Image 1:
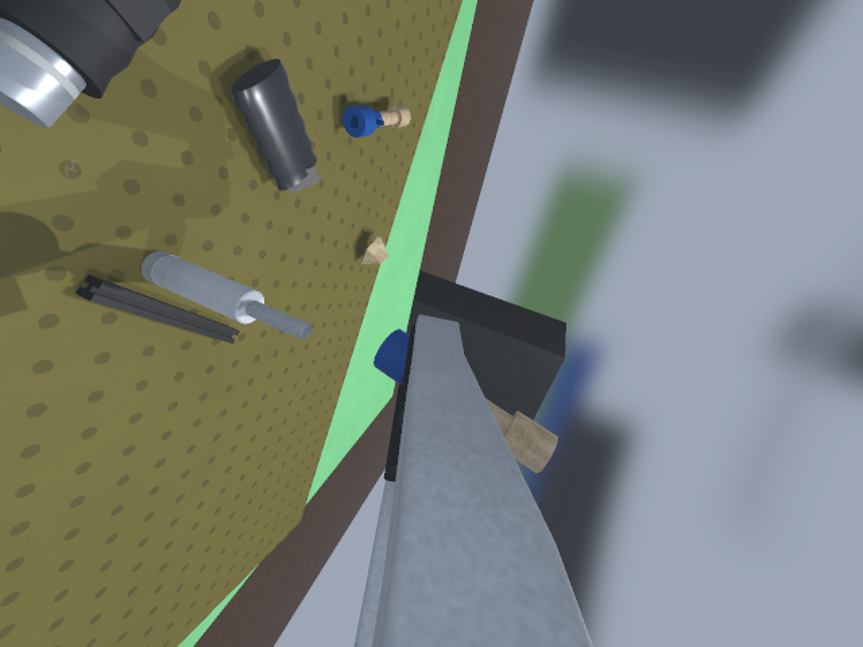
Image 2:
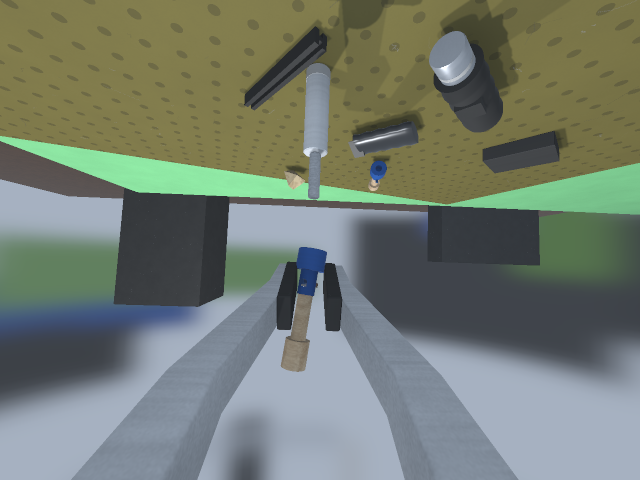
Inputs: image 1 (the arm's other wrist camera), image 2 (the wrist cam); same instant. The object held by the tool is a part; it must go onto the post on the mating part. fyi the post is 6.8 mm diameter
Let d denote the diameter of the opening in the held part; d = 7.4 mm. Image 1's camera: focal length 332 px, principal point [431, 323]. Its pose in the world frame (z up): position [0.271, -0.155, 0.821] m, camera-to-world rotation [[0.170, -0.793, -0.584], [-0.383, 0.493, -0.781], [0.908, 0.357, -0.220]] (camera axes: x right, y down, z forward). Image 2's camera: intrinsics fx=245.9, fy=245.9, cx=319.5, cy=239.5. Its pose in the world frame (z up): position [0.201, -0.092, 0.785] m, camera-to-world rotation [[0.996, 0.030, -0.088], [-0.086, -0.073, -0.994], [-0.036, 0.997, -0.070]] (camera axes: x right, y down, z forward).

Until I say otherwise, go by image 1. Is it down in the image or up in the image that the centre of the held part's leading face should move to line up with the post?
down
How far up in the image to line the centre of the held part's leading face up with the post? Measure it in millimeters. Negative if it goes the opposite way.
-6.8
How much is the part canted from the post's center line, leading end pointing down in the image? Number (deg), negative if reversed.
-10
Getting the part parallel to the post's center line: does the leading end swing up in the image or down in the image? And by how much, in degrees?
10° down
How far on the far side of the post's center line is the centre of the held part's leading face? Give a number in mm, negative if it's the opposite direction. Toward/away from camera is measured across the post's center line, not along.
+7.0
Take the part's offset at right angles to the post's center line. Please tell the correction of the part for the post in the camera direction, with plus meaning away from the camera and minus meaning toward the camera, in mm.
-7.0 mm
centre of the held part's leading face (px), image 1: [388, 348]
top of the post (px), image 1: [306, 332]
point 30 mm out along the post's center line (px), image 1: [373, 361]
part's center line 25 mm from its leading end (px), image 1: [440, 383]
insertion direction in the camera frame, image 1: [-0.91, -0.36, 0.22]
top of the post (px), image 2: [313, 198]
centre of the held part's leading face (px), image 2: [313, 250]
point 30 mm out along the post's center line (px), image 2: [311, 248]
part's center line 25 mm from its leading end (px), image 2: [306, 290]
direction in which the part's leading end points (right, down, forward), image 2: [0.16, -0.97, 0.19]
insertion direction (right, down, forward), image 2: [0.04, -1.00, 0.07]
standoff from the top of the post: 30.8 mm
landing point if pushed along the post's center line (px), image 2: [314, 201]
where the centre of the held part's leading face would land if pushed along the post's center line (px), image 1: [322, 320]
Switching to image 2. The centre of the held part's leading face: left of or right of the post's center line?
right
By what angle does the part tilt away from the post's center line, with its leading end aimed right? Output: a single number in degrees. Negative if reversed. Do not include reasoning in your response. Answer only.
+7
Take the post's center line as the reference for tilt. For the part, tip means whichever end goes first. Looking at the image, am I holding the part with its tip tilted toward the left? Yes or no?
No
